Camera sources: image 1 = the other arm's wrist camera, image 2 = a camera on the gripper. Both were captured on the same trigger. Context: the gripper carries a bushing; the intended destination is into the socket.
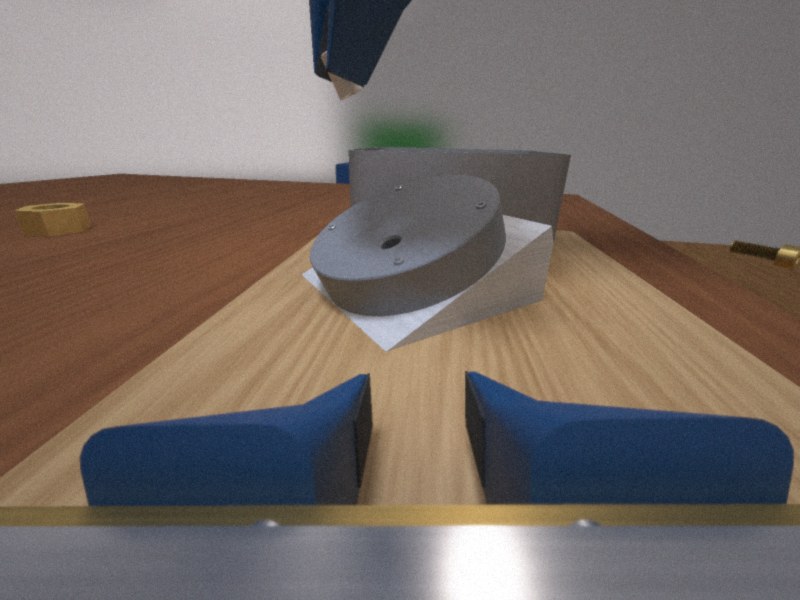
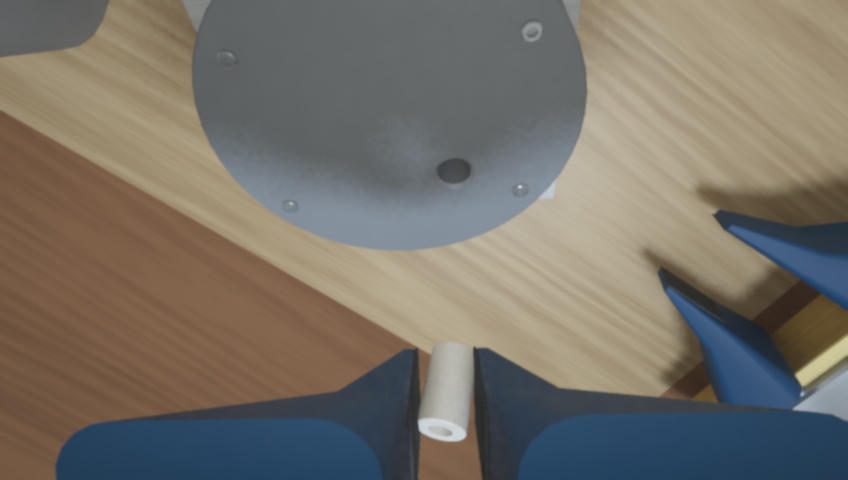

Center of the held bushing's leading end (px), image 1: (350, 94)
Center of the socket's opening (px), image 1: (389, 242)
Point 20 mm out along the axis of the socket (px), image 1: (374, 203)
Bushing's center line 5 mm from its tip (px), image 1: (344, 80)
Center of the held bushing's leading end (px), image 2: (455, 354)
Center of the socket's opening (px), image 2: (454, 174)
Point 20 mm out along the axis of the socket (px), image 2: (457, 225)
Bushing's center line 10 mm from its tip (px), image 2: (445, 403)
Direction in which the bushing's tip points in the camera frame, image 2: [0.22, -0.74, 0.64]
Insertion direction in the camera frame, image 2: [0.01, -0.76, 0.65]
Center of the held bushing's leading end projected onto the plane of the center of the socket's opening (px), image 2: (446, 152)
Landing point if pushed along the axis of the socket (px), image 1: (401, 232)
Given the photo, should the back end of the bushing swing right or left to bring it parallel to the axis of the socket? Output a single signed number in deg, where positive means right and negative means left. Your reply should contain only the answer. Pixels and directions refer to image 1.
4
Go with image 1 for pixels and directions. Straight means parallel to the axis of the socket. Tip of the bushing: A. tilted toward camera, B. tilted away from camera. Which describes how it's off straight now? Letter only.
A
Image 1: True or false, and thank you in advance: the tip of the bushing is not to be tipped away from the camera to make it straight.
False
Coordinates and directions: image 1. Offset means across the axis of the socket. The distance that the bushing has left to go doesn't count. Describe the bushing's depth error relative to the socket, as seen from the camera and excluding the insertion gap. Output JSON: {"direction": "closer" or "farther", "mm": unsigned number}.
{"direction": "farther", "mm": 5.0}
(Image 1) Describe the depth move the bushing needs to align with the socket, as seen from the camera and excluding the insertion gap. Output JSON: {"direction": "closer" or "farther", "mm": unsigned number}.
{"direction": "closer", "mm": 5.0}
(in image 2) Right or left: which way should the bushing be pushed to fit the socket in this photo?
It should be pushed to the right.
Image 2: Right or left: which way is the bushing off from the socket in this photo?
It's off to the left.
